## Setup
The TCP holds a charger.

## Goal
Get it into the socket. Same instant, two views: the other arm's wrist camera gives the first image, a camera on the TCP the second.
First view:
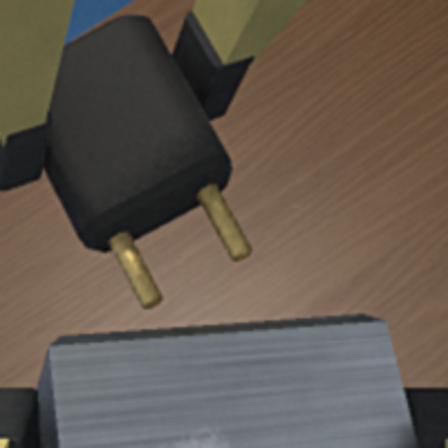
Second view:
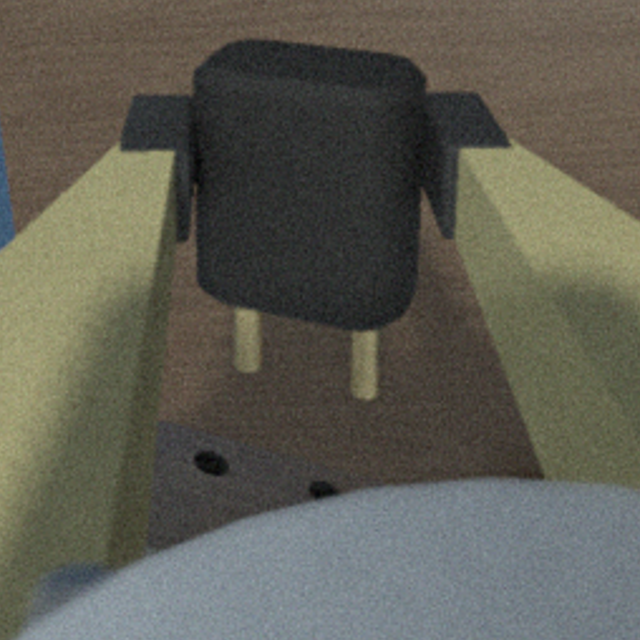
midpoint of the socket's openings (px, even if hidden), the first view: (216, 362)
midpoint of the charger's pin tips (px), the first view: (198, 281)
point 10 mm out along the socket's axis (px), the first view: (207, 310)
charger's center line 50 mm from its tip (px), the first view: (83, 67)
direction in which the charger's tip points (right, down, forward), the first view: [0.45, 0.86, -0.25]
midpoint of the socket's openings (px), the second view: (269, 478)
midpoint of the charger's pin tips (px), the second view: (305, 379)
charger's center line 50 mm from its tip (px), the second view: (309, 73)
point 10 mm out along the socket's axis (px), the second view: (290, 425)
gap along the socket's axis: 16.9 mm
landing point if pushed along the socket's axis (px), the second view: (269, 468)
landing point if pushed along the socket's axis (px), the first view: (214, 366)
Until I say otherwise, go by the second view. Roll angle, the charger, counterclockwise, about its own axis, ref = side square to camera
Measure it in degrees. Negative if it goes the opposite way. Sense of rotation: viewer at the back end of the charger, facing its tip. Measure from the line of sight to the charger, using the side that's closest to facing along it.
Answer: -18
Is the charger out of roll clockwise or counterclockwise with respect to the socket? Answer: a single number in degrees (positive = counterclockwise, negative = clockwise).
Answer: -22
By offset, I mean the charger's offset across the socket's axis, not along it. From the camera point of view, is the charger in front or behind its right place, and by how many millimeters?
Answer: Behind, 2.5 mm
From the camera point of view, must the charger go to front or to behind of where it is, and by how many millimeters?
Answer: To front, 2.5 mm
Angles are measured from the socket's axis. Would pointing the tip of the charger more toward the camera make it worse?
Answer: No
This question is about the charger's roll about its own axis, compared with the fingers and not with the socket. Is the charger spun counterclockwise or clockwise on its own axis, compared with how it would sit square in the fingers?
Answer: clockwise
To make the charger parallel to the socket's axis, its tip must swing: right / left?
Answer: left
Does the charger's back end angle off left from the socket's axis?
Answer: yes
